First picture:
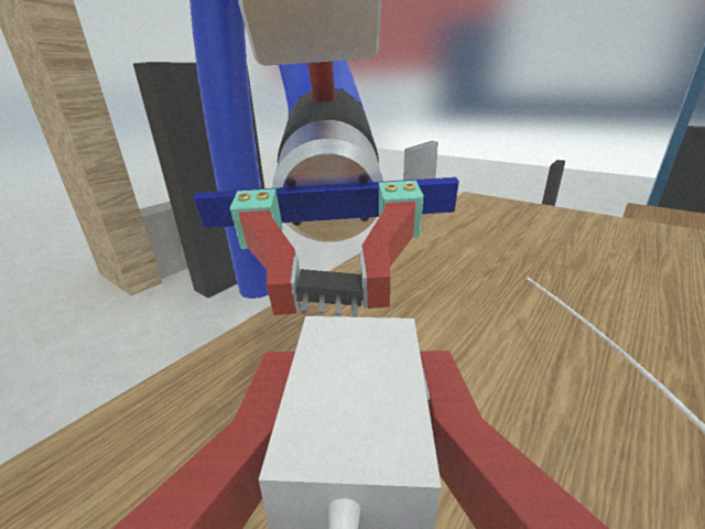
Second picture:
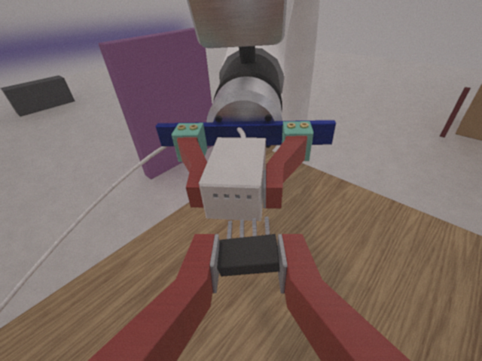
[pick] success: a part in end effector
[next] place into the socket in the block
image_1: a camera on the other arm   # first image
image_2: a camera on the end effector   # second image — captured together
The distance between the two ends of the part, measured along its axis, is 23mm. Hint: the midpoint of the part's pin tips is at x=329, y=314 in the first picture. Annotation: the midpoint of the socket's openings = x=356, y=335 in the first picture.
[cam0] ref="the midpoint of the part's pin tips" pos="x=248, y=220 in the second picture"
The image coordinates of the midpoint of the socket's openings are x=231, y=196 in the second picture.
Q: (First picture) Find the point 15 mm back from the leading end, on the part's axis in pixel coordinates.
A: x=330, y=289

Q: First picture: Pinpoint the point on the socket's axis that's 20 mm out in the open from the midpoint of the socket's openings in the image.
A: x=359, y=294

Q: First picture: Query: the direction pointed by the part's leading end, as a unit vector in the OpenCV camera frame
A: [0.06, 0.43, -0.90]

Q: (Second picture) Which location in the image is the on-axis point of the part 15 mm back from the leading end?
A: x=248, y=251

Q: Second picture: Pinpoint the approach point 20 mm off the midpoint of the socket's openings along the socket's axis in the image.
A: x=224, y=231

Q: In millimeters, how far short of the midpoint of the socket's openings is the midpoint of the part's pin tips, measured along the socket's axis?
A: 11.8 mm

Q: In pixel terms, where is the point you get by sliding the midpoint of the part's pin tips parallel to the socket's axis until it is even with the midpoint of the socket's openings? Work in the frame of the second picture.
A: x=251, y=200

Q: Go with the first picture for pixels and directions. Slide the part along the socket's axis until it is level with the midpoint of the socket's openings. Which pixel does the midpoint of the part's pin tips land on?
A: x=324, y=340

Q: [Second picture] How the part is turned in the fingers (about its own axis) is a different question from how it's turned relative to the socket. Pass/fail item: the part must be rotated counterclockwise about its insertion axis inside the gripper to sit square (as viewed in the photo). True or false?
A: False

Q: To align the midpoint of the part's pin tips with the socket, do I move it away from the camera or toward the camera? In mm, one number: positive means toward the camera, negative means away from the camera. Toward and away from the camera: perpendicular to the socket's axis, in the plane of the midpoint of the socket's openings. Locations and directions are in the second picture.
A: +0.3

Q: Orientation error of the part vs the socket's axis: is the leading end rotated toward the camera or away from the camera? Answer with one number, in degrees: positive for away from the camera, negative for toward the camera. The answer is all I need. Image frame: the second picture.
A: -1

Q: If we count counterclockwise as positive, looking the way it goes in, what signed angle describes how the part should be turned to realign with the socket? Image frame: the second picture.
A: -8°

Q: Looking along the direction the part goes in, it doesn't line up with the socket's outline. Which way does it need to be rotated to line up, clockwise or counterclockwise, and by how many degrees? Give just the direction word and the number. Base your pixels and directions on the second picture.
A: clockwise 8

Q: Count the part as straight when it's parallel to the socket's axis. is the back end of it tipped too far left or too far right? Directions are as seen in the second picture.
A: right

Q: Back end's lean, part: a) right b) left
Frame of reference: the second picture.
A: a

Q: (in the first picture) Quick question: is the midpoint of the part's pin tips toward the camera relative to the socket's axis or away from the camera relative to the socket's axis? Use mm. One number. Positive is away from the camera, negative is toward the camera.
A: +3.0
